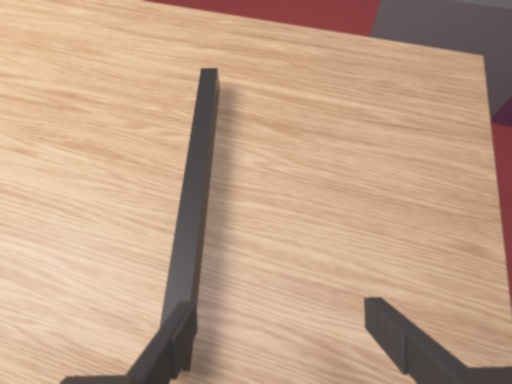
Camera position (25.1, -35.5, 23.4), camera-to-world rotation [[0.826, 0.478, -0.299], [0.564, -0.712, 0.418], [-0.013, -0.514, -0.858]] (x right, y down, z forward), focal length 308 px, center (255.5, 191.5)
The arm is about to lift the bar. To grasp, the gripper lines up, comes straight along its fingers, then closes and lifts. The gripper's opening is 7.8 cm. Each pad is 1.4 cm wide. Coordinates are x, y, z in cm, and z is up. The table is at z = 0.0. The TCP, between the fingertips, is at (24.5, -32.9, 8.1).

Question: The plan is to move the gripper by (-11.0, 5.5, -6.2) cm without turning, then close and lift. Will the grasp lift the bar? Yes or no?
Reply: Yes
